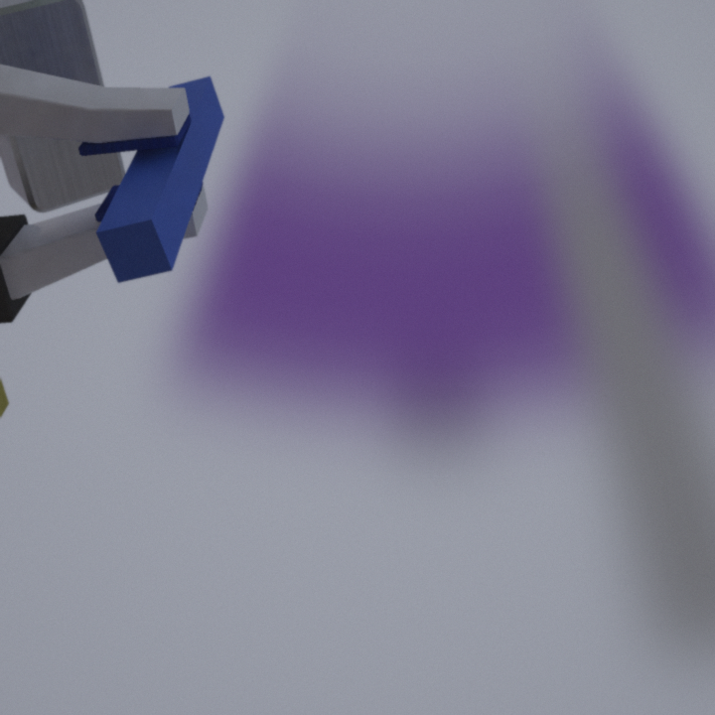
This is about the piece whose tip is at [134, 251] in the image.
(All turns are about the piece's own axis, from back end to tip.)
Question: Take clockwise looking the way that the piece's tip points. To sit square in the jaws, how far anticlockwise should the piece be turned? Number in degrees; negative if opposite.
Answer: 8
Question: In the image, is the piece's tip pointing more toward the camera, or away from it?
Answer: Toward
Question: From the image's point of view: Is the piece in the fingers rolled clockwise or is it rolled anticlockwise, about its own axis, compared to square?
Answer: Anticlockwise
